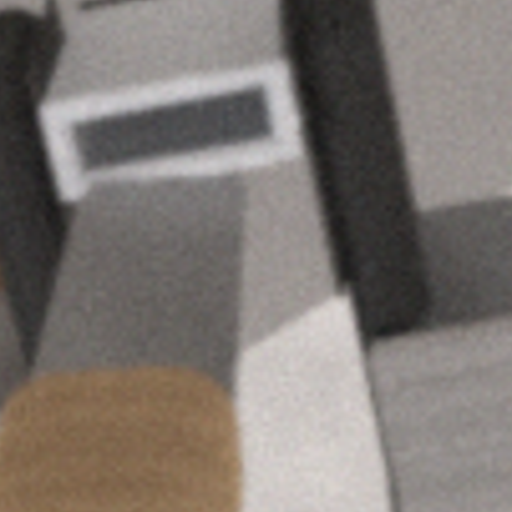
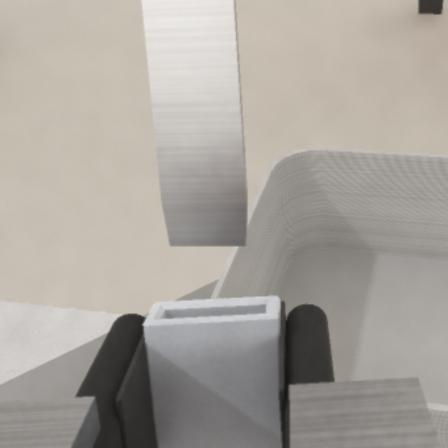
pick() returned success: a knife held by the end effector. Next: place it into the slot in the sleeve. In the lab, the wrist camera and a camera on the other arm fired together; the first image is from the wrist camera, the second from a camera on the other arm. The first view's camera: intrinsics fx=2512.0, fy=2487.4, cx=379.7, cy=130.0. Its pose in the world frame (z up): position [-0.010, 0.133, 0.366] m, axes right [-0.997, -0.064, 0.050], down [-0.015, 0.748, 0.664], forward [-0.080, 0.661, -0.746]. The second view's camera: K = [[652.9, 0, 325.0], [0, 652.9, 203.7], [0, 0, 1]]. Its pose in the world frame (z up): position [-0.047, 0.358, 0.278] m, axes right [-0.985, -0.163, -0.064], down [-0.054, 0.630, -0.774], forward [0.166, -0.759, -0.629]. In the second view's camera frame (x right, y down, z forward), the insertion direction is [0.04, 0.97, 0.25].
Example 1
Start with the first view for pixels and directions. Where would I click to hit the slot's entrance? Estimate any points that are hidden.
(172, 131)

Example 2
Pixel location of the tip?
(167, 179)

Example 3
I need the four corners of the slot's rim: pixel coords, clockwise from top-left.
(69, 124), (263, 87), (274, 139), (81, 175)

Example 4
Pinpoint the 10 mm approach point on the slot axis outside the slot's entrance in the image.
(166, 164)

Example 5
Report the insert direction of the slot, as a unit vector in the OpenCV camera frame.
[-0.03, -0.29, 0.96]

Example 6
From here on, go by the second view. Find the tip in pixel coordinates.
(208, 245)

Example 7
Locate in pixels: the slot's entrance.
(213, 308)

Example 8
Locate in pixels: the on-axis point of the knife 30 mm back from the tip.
(193, 64)

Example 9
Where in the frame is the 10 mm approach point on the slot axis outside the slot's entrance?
(209, 254)

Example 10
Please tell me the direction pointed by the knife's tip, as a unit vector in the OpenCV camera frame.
[0.03, 0.97, 0.25]

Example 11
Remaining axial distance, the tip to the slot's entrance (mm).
11.8 mm

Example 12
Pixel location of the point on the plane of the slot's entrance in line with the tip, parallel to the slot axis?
(213, 310)

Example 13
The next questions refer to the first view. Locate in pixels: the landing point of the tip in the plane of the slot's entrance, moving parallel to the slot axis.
(174, 140)

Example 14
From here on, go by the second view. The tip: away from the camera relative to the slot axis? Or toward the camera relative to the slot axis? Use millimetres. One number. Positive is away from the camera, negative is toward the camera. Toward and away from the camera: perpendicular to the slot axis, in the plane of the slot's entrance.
-0.9

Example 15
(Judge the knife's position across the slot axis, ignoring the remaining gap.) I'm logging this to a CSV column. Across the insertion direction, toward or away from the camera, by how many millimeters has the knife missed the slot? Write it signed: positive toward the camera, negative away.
0.9

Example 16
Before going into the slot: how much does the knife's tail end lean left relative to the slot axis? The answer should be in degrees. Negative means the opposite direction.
0

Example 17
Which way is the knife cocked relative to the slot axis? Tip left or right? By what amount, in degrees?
0°

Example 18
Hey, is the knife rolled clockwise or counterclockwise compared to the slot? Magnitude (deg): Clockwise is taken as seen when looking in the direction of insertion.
clockwise, 8°
